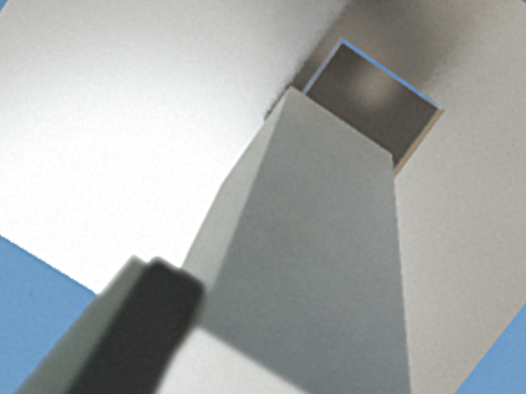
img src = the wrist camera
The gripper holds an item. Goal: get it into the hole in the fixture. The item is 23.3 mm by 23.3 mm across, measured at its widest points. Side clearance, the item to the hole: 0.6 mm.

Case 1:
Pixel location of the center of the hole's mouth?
(357, 124)

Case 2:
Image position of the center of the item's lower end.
(306, 168)

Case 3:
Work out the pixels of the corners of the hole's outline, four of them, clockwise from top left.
(342, 43), (439, 110), (371, 202), (274, 138)

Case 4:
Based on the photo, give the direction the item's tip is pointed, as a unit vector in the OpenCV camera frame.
[-0.06, -0.19, 0.98]

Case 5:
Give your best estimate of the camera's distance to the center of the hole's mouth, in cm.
18.4 cm

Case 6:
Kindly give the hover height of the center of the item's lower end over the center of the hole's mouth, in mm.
15.9 mm

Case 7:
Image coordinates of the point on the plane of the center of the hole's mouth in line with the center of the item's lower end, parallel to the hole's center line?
(313, 143)

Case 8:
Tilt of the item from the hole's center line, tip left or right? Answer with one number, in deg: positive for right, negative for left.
-1

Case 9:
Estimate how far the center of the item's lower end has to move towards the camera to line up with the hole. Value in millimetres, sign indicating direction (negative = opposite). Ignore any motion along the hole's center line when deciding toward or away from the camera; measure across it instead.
5.9

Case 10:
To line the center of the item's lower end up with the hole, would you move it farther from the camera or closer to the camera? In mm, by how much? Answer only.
Closer, 5.9 mm

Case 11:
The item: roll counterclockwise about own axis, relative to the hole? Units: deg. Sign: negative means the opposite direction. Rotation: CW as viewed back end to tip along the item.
0
